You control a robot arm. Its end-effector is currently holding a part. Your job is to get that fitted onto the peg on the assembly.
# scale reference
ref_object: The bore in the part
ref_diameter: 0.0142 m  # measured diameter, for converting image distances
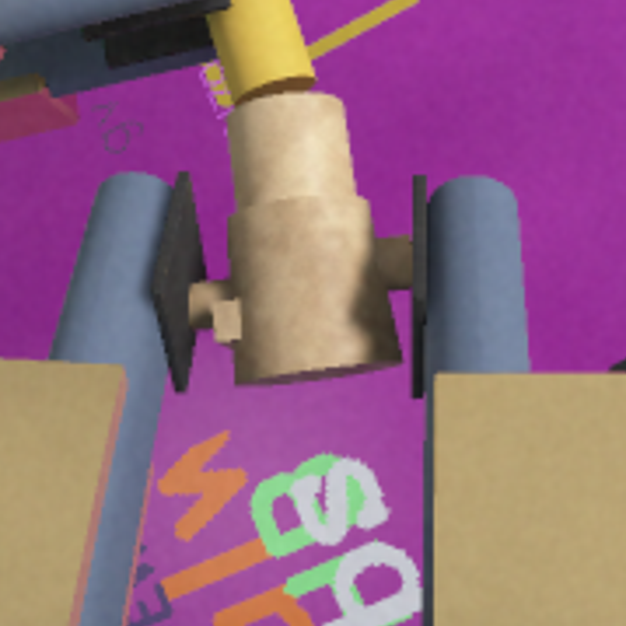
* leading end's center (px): (284, 111)
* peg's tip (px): (274, 93)
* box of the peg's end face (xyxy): [233, 75, 316, 110]
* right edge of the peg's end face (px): (316, 80)
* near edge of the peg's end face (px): (271, 81)
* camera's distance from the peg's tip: 17.5 cm
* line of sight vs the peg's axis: 74°
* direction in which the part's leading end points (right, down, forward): [-0.14, -0.96, 0.24]
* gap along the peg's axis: 4.0 mm
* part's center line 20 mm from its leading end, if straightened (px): (326, 238)
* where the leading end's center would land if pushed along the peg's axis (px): (276, 86)
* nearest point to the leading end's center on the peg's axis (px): (282, 117)
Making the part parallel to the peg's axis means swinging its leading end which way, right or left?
left
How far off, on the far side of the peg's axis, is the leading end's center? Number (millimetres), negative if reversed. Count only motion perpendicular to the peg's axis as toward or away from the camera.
-3.3
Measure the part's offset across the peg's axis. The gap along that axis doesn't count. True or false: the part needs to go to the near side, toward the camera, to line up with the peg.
False
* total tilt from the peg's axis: 10°
